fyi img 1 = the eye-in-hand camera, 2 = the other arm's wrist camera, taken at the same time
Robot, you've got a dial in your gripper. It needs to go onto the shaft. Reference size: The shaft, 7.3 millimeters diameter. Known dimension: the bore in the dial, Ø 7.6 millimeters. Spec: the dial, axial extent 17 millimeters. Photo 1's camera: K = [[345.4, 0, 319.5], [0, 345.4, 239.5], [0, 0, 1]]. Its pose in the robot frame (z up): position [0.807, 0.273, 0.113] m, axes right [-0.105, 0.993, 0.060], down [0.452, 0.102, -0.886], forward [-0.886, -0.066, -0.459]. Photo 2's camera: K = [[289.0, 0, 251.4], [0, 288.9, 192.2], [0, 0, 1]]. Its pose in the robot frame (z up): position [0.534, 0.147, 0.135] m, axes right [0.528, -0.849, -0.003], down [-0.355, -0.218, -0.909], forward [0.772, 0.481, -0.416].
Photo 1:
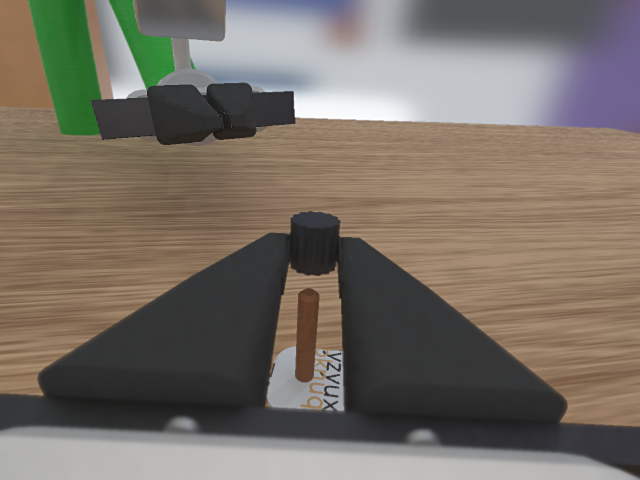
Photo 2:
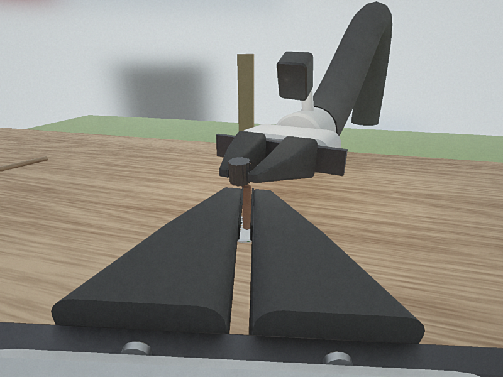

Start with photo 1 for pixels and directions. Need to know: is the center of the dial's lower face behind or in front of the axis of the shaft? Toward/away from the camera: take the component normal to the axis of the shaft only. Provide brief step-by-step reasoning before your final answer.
Photo 1: lower end at (312, 264), shaft at (309, 291)
Photo 2: lower end at (240, 181), shaft at (246, 184)
Let g be the gap along the axis, d the offset away from photo 1's camera, and s the offset to the right in photo 1
s ≈ 0.8 mm
In photo 1 it looks 9.5 mm out along the axis: 0.81 g + 0.59 d = 9.5
In photo 2 it looks 2.4 mm out along the axis: 0.92 g - 0.35 d + 0.18 s = 2.4
Solving: g = 5.6 mm, d = 8.4 mm
=> behind
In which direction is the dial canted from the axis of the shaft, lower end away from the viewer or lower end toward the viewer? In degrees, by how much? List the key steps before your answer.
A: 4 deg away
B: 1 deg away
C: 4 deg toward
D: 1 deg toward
Lower end at (312, 264)
10 mm back along its center line: (314, 238)
If it were straight, that would be at (314, 239)
The difference has a component of 0.9 px away from the viewer
At about 1.35 px/mm, that's 0.9 / 1.35 = 0.7 mm
Its rear end leans asin(0.7 / 10) = 4° that way, so its lower end points toward the viewer
=> C
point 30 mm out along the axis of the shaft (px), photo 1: (313, 209)
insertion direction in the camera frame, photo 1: [-0.06, 0.89, 0.46]
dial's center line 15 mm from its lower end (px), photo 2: (239, 163)
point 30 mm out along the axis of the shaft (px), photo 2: (246, 148)
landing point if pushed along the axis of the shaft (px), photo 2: (240, 188)
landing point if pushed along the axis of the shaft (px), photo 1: (312, 278)
